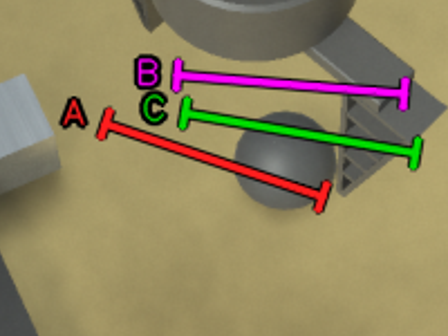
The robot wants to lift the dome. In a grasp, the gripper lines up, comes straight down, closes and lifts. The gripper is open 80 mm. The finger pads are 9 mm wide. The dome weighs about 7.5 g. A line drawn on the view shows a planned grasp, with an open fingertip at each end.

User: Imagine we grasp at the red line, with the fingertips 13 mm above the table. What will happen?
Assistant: A finger catches its edge, and pushes it aside.
